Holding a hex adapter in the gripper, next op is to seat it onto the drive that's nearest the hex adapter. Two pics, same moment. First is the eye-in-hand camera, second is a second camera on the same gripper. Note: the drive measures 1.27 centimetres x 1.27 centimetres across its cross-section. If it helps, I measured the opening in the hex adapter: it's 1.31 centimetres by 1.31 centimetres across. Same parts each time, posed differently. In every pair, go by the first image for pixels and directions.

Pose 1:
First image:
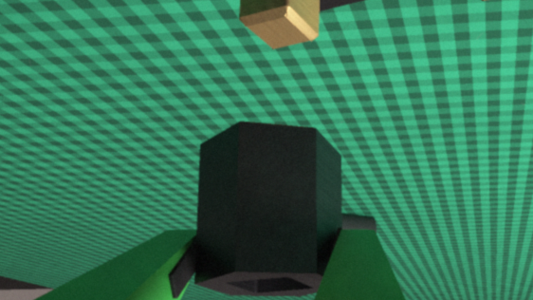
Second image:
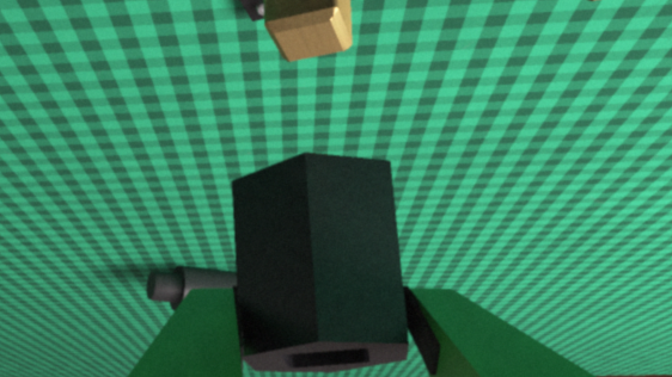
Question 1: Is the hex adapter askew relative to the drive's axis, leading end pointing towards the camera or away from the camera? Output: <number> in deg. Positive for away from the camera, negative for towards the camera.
1

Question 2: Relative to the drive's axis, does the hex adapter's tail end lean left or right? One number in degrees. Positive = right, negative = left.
2

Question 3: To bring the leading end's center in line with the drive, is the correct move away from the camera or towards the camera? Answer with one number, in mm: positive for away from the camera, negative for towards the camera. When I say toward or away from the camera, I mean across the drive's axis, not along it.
0.1
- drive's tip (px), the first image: (279, 33)

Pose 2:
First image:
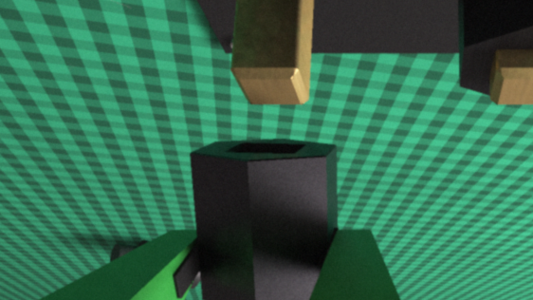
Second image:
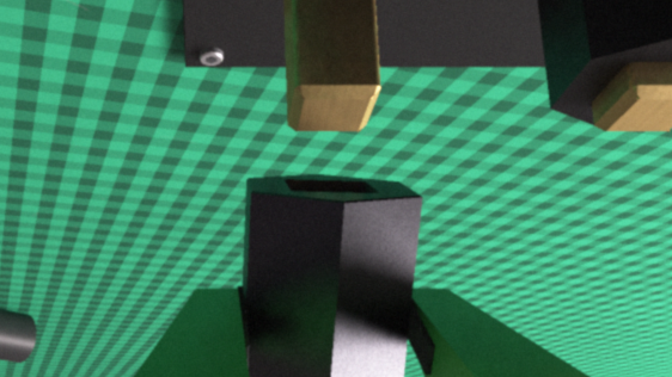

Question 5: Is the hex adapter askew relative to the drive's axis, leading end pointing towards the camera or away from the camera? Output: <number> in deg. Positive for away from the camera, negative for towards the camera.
-32

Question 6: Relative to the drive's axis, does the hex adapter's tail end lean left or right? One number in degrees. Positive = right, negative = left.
6

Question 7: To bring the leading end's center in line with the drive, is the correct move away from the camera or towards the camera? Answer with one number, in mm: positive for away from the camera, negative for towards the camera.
-1.9
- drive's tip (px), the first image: (270, 92)

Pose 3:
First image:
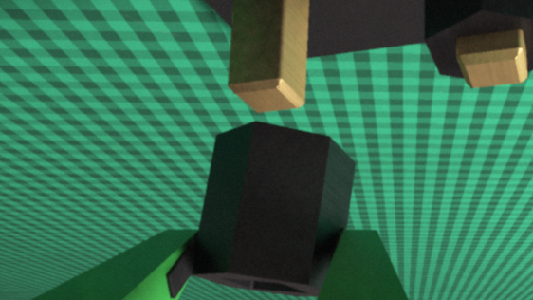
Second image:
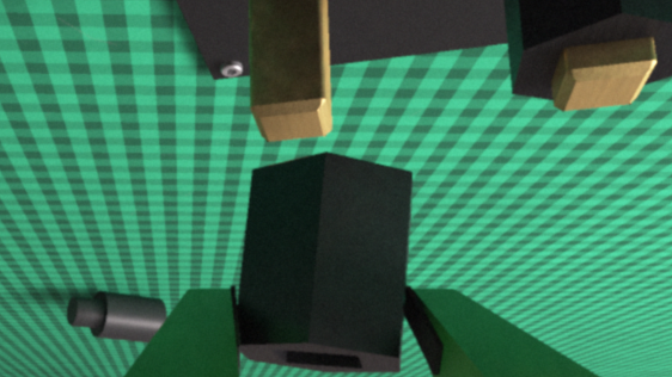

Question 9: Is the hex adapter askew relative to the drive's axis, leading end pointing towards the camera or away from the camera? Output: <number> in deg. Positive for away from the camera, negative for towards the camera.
-3

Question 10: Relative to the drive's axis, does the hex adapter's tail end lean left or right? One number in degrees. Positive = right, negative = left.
-6

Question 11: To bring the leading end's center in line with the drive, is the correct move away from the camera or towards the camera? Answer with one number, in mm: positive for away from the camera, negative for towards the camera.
5.9
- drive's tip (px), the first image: (267, 101)
